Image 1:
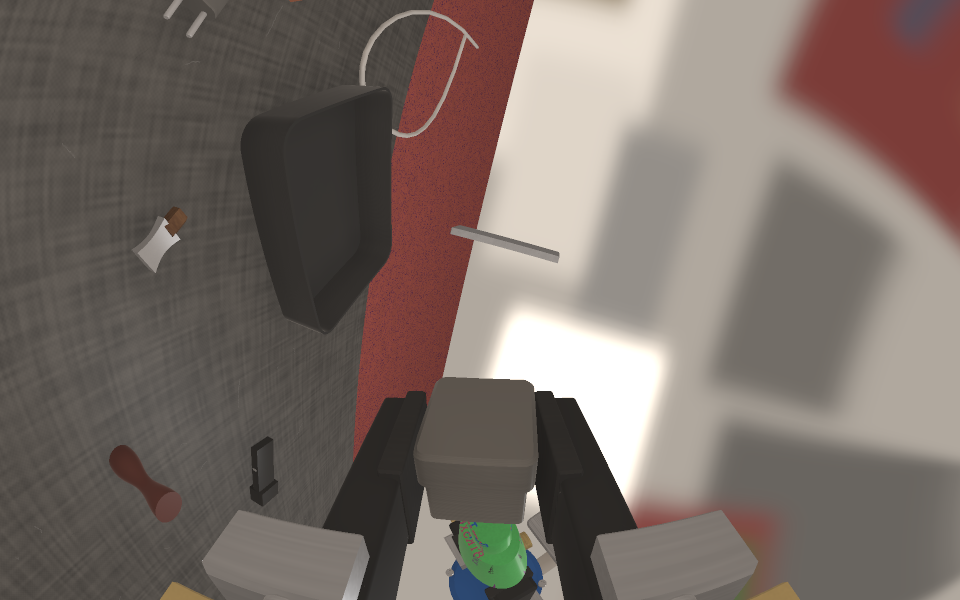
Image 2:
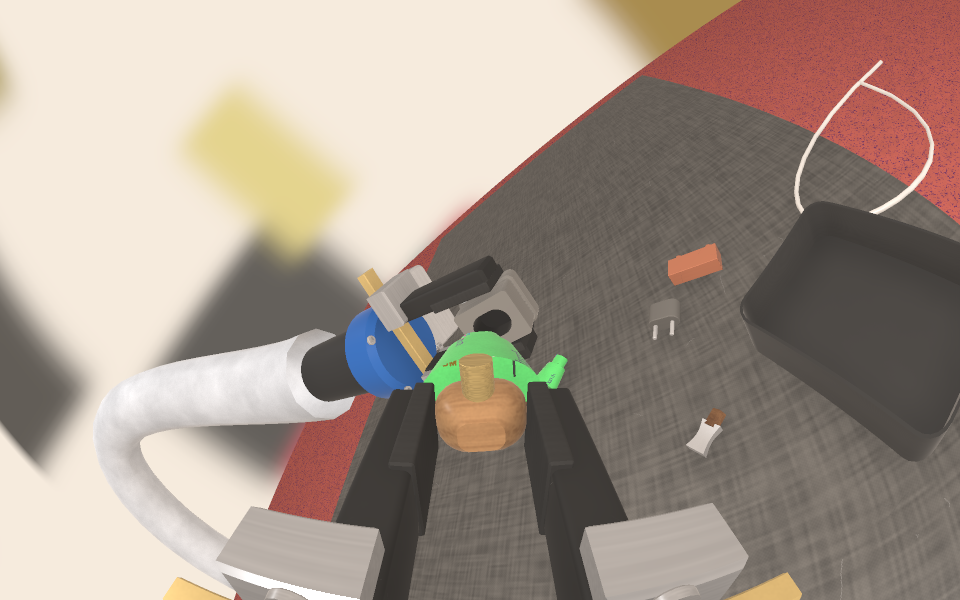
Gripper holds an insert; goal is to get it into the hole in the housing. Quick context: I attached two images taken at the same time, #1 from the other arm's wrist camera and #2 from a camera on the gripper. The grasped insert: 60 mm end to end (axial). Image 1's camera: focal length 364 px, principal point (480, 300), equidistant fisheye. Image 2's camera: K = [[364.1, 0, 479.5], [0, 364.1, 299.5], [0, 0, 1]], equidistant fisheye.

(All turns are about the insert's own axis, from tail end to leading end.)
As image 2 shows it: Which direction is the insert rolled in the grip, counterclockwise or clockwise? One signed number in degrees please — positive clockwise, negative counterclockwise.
-4

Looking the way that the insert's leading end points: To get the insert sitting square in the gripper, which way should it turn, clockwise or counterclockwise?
Clockwise
